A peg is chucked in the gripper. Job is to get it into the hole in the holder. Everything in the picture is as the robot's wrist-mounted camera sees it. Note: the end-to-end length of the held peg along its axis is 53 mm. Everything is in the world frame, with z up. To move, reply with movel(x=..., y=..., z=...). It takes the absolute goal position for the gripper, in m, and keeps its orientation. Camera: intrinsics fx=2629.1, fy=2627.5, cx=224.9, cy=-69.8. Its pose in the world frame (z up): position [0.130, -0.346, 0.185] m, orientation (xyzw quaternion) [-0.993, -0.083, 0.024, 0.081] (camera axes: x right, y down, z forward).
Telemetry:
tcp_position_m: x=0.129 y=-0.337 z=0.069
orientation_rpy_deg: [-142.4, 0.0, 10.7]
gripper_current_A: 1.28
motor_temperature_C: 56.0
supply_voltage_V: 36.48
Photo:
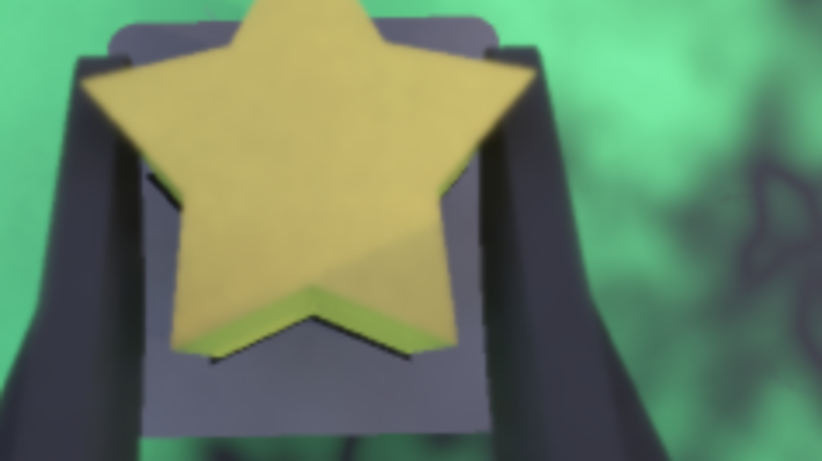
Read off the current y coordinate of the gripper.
-0.337
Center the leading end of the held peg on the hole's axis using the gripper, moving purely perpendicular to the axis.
movel(x=0.129, y=-0.337, z=0.069)
